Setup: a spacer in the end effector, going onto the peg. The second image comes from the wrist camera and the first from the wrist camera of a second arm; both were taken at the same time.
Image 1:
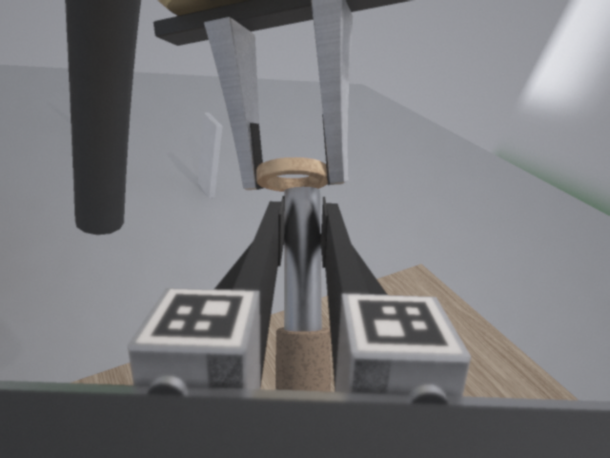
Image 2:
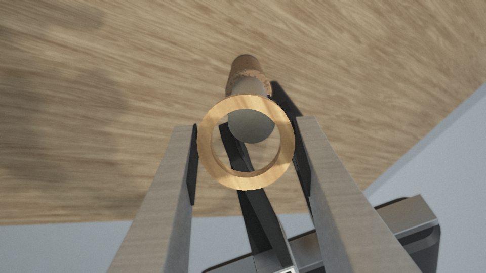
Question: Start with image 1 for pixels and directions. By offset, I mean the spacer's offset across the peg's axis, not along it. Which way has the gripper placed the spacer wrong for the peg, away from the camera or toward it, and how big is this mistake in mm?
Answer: Toward the camera, 4.2 mm.
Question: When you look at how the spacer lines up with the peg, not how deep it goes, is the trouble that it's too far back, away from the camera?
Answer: No
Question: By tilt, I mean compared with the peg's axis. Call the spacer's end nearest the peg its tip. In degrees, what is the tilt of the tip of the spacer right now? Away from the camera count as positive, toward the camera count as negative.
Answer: -3°
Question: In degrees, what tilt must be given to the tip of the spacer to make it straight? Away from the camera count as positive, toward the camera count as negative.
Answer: +3°
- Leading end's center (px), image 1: (293, 182)
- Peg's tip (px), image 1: (302, 191)
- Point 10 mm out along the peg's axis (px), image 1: (302, 166)
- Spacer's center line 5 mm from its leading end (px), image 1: (293, 170)
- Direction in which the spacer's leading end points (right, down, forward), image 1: [0.02, 0.98, -0.21]
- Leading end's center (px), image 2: (246, 139)
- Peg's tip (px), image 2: (251, 120)
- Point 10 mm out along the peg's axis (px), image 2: (252, 129)
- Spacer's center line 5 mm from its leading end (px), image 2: (245, 143)
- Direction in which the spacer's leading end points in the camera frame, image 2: [0.03, -0.23, 0.97]
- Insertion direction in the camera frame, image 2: [0.00, -0.27, 0.96]
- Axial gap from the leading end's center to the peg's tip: 2.3 mm
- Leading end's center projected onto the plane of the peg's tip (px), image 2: (245, 137)
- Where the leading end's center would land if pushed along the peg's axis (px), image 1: (293, 188)
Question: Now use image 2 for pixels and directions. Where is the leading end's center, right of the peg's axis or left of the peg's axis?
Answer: Left
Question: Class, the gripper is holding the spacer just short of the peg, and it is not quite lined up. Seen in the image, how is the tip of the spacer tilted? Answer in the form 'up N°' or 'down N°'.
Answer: down 3°
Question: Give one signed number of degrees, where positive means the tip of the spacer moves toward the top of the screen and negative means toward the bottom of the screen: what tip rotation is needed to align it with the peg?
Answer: 3
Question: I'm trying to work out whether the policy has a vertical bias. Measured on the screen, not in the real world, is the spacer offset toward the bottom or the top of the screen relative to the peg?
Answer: Bottom
